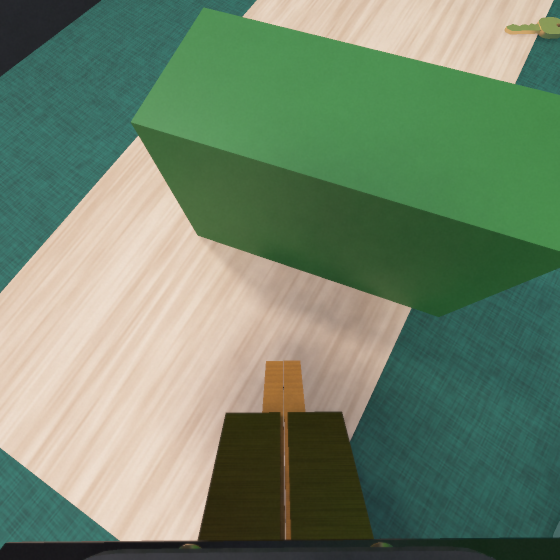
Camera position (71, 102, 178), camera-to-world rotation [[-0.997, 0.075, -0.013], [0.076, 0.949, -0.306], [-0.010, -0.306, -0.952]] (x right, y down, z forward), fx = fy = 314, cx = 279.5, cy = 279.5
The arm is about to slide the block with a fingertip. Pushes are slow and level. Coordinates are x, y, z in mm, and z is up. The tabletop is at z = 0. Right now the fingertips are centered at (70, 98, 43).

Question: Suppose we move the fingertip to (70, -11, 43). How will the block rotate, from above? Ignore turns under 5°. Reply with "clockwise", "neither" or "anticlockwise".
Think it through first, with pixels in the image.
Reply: The push goes from (283, 371) to (267, 153).
In the image, it goes mostly up.
The center of mass is at (340, 188).
The push's line passes left of the center of mass.
Pushing up, left of the center of mass, turns it clockwise.
Answer: clockwise
